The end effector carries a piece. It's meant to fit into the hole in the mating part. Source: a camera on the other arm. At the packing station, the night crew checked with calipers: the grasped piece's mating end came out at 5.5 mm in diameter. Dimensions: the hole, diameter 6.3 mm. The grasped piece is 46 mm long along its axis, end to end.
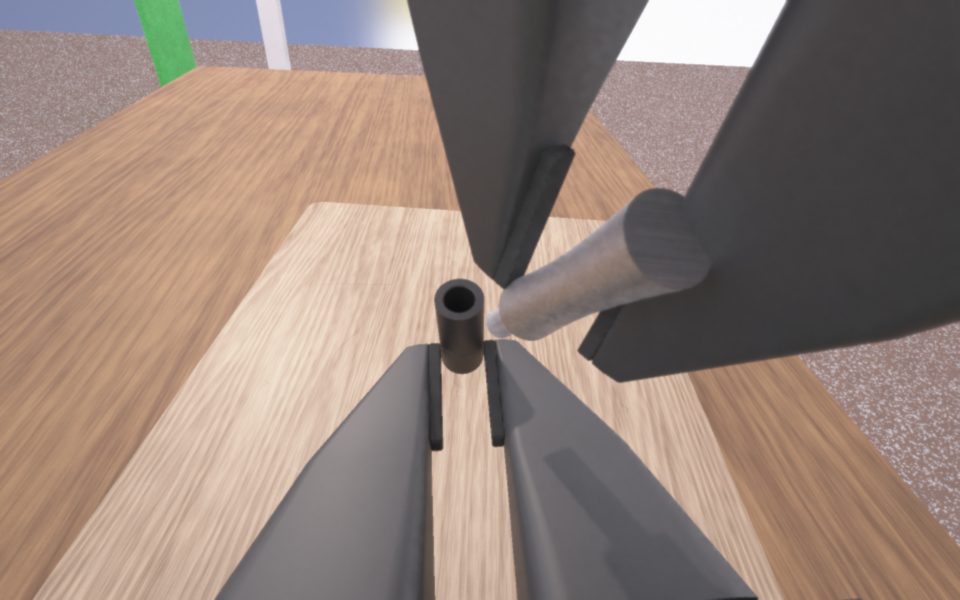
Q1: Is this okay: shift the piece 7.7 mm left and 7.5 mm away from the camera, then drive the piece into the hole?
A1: Not yet. Swing the piece's rear end 18° left and 21° away from the camera, pivoting on its leading end. Then make that move, and push it straight in.
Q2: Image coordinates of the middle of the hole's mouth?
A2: (459, 298)
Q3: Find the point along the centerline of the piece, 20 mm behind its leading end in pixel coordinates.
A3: (548, 299)
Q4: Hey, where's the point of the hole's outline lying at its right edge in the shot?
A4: (475, 298)
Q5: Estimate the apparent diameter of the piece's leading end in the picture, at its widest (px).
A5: 30
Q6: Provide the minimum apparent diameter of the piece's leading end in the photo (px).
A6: 28
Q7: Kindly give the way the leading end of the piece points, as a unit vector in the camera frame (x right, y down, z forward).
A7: [-0.31, 0.22, 0.92]
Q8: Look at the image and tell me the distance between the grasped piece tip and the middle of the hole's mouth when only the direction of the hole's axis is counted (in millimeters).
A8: 3.0
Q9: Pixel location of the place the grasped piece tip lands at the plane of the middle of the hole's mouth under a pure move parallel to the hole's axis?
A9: (499, 331)
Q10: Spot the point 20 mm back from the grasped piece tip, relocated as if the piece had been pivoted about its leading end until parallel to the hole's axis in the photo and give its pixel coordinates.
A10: (505, 253)
